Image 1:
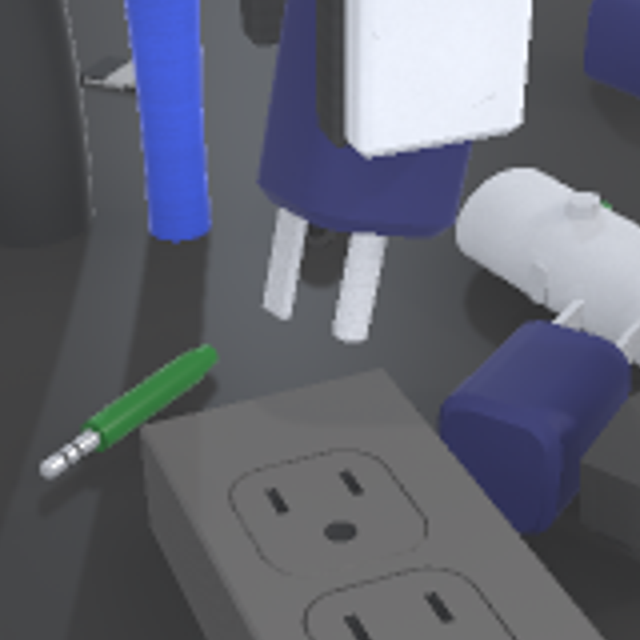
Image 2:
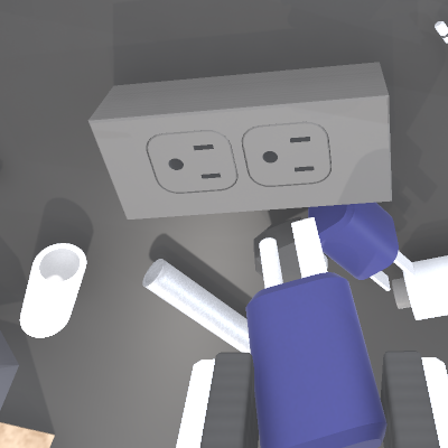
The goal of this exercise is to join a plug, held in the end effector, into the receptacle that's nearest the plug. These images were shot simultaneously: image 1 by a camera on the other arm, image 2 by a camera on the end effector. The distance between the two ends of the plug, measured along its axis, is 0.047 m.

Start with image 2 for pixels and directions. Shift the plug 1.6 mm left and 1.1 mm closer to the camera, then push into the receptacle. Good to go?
Not yet. Tilt the plug's back end 13.4° left and 14.5° closer to the camera, pivoting on its tip. Roll it 3.0° clockwise, as seen from its back end. Then make that move, and push it straight in.
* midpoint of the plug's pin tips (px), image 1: x=330, y=326
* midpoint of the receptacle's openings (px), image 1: x=326, y=510
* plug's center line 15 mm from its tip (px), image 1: x=350, y=220
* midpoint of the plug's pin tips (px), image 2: x=287, y=235
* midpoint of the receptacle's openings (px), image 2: x=287, y=155
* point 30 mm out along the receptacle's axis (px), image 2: x=282, y=227
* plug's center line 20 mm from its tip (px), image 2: x=302, y=313
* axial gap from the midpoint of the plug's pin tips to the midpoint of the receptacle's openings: 31.8 mm
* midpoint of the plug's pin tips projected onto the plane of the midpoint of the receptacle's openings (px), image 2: x=291, y=158
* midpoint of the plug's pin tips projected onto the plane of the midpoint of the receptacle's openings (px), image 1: x=330, y=503

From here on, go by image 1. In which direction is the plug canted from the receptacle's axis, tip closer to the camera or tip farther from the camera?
closer

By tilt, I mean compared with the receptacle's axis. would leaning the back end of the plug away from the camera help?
no

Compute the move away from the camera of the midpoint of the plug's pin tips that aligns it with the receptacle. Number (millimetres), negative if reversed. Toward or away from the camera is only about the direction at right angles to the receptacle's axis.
-1.8
